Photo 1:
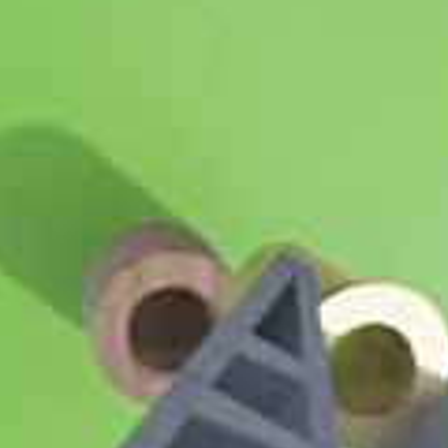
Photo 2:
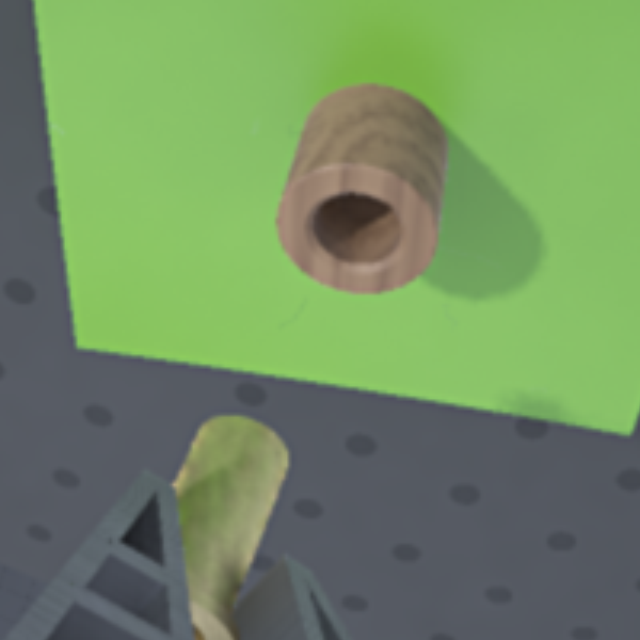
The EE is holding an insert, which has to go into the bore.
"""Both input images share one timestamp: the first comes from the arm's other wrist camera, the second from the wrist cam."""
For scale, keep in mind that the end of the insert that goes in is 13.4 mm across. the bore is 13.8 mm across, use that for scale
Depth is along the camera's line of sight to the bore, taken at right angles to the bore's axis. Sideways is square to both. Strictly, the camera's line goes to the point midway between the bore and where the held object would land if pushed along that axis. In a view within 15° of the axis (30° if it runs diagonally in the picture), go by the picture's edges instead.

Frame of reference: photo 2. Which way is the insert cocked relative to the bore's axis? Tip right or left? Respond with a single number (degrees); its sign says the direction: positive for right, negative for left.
+5.5
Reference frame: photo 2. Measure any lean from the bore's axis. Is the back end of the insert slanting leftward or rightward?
It slants leftward.
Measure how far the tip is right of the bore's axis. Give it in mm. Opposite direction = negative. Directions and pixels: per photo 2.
-8.3
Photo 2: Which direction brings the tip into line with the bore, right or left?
Right
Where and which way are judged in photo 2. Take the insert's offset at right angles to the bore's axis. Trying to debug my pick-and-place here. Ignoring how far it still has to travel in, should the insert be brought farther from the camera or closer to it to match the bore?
Closer
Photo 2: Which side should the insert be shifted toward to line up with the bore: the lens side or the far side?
the lens side
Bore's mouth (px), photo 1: (172, 331)
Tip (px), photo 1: (281, 294)
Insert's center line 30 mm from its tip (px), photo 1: (362, 364)
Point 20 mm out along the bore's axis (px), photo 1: (189, 369)
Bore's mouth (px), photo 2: (356, 233)
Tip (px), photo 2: (242, 450)
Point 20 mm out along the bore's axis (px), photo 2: (337, 318)
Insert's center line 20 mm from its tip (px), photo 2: (197, 557)
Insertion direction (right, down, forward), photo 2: [0.23, -0.78, 0.59]
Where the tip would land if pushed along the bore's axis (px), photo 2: (287, 290)
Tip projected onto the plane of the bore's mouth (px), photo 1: (236, 239)
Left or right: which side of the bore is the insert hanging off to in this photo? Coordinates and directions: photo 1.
right
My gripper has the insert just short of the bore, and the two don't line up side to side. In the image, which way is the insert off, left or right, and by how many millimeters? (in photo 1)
Right, 15.2 mm
